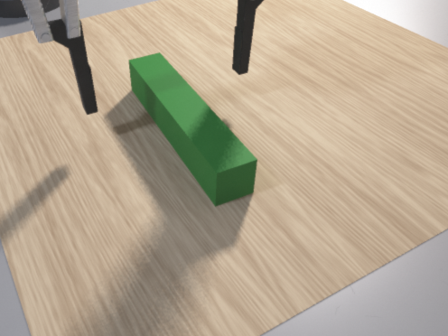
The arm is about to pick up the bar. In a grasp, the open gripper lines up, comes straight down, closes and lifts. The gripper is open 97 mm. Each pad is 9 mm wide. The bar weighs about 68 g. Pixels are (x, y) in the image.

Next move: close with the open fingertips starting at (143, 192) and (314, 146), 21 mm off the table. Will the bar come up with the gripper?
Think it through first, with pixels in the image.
Way in: clear.
The fingers overlap it by 4 mm from their tips.
Width at the pads: 23 mm
Once gripped, the pads press on it head-on.
Weight: about 68 g
Center of mass: (183, 118), 62 mm horizontally from the middle of where it's gripped
The pads can hold that.
Answer: Yes
